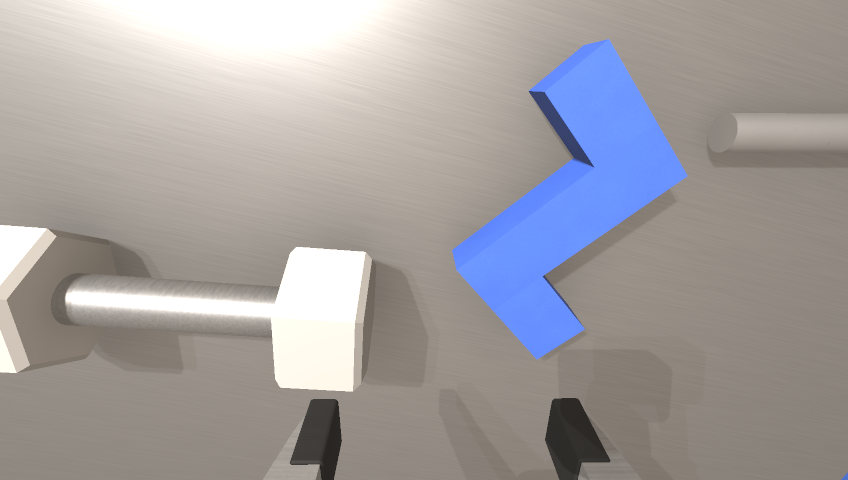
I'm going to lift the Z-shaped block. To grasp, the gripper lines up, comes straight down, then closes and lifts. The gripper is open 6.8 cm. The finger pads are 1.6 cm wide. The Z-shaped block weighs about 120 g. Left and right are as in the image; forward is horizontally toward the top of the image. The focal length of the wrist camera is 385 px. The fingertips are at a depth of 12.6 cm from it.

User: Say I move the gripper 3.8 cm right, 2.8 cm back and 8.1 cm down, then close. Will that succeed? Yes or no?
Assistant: No

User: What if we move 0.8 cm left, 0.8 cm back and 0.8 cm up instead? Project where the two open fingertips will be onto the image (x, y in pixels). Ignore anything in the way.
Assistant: (313, 461) and (529, 459)

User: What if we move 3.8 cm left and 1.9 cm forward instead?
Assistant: (209, 375) and (432, 375)
